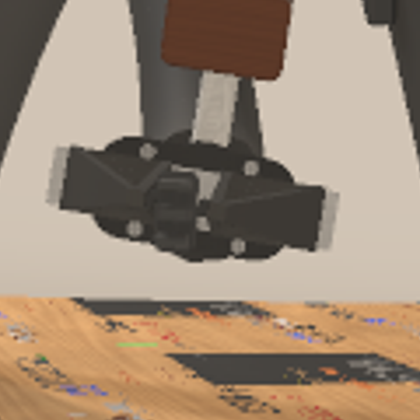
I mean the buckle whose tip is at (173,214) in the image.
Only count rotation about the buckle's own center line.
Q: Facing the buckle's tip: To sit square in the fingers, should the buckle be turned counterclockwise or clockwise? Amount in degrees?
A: clockwise, 6.5°
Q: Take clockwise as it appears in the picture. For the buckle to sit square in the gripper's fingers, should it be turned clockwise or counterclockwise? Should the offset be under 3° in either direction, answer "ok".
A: clockwise
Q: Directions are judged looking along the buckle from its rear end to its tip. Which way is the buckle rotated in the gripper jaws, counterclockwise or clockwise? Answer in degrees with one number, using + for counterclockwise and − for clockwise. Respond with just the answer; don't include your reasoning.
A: -6.5
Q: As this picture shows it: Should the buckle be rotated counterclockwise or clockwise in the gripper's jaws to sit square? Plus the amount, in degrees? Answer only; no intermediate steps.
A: clockwise, 6.5°
